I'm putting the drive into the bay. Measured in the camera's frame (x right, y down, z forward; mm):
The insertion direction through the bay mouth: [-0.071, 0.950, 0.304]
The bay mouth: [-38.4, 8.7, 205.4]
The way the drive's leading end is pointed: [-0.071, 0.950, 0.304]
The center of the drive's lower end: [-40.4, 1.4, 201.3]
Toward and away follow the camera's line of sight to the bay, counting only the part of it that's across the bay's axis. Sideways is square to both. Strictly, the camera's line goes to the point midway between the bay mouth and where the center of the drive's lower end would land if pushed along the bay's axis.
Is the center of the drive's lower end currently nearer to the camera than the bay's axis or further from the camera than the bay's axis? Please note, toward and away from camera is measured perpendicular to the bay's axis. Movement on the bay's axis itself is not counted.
nearer

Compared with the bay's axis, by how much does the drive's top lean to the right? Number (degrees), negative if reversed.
0.0

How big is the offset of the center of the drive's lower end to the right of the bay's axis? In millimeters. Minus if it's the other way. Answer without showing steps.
-2.9
